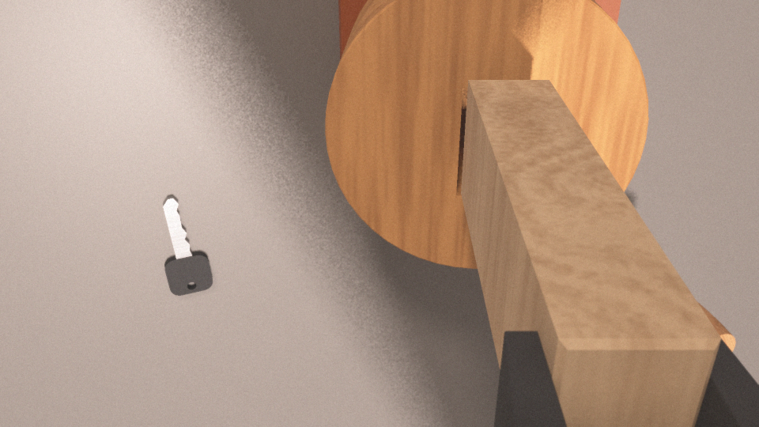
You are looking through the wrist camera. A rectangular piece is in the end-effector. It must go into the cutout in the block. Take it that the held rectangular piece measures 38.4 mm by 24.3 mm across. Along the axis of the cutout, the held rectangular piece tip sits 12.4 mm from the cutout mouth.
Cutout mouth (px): (496, 145)
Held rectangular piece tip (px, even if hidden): (502, 137)
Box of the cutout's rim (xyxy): [456, 88, 540, 197]
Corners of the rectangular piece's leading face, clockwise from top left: (471, 82), (543, 82), (531, 188), (464, 188)
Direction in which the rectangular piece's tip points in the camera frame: [0.00, -0.49, 0.87]
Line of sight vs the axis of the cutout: 24°
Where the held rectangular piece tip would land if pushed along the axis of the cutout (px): (499, 122)
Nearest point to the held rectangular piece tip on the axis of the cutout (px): (499, 160)

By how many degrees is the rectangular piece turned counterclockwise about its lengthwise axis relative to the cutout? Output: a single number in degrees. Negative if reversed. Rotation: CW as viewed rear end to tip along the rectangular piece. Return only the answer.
0

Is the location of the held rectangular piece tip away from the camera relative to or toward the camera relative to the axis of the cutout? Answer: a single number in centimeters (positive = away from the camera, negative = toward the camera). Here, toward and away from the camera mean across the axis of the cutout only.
-0.76

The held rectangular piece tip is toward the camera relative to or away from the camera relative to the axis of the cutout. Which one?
Toward

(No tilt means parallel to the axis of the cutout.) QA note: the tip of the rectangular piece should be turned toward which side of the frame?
Right

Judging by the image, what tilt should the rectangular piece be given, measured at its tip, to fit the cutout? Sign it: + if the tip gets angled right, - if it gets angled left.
3°

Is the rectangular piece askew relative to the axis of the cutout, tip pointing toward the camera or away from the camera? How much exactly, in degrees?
Toward, 1°
